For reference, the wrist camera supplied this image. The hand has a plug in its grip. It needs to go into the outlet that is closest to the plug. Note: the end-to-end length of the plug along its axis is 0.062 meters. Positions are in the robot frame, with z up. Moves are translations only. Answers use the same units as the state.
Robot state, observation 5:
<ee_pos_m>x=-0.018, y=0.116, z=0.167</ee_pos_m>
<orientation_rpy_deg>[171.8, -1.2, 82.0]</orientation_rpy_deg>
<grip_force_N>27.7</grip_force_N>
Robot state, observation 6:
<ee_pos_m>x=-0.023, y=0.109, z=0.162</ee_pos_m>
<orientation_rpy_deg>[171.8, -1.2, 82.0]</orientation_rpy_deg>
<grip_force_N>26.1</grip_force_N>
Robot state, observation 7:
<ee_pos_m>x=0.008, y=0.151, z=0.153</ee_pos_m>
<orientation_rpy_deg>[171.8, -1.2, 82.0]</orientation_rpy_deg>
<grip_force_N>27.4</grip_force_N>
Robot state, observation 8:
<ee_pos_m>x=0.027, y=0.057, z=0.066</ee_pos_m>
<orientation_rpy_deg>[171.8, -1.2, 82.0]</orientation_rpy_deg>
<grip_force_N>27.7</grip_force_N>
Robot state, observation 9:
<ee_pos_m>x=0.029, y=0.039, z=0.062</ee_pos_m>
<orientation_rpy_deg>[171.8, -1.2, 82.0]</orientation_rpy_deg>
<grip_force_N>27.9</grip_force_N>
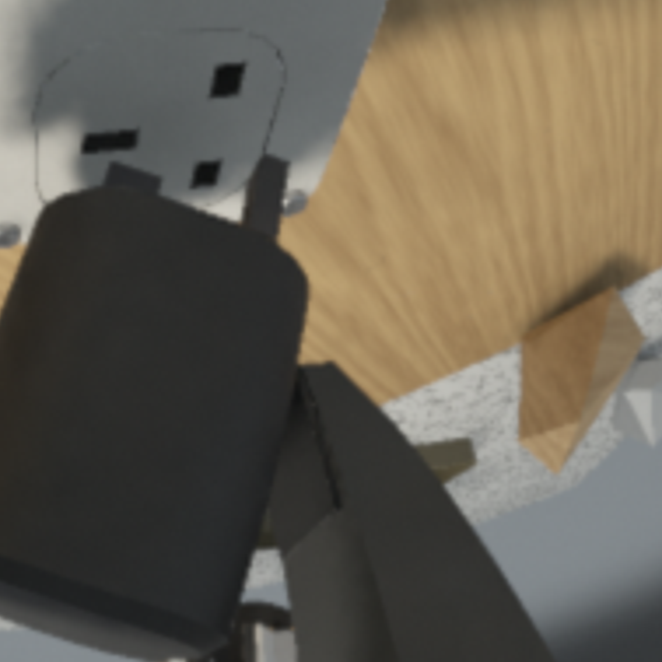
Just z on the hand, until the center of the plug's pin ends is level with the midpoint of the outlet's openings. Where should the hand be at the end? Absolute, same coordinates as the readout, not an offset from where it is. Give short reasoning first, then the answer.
Now at x=0.029, y=0.039, z=0.062
Move by x=0.000, y=0.000, z=-0.011
x: 0.029 + 0.000 = 0.029
y: 0.039 + 0.000 = 0.039
z: 0.062 - 0.011 = 0.051
=> x=0.029, y=0.039, z=0.051
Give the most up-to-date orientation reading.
[171.8, -1.2, 82.0]
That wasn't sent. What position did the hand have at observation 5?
x=-0.018, y=0.116, z=0.167
